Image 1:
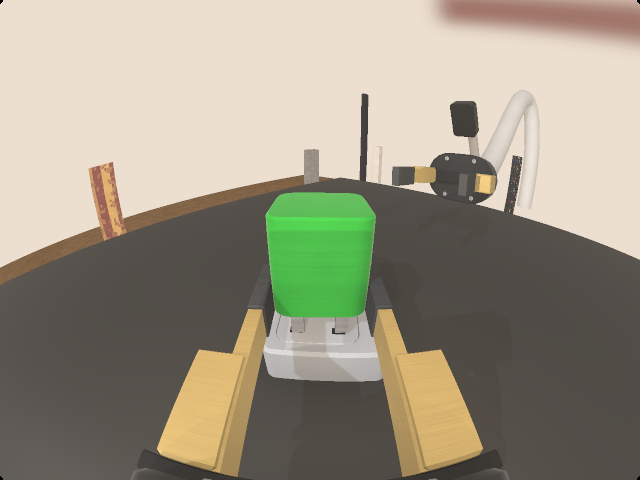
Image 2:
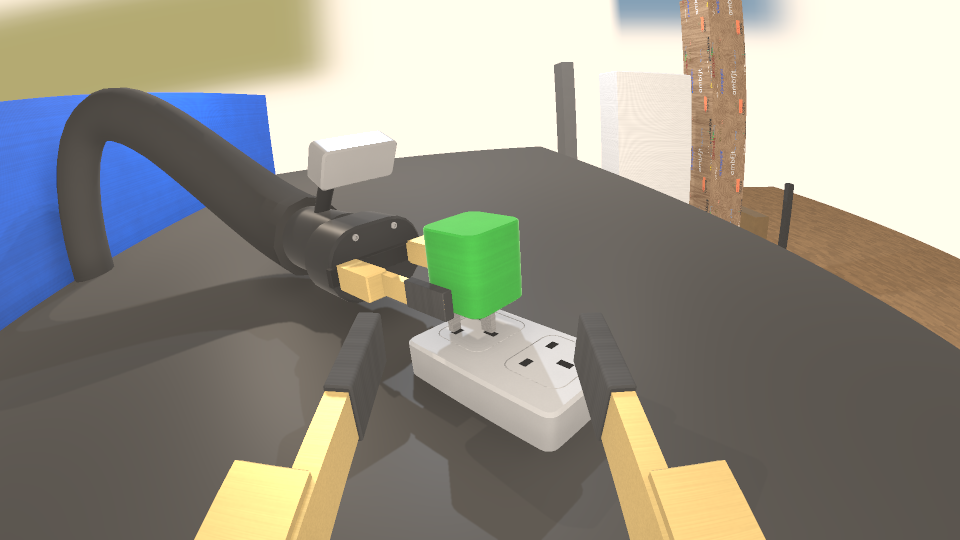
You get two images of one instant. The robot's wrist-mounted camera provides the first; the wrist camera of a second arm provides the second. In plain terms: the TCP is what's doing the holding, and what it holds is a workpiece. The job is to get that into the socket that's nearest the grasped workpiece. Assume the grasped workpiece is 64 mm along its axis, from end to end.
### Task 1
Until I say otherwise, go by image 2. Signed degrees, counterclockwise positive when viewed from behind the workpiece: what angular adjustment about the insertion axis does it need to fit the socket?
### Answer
-3.1
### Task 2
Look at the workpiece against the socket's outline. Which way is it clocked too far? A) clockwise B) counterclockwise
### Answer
B
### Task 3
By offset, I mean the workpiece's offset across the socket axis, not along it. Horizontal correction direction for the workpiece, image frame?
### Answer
right
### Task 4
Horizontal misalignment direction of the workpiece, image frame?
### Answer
left
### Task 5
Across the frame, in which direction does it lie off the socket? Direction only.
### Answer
left
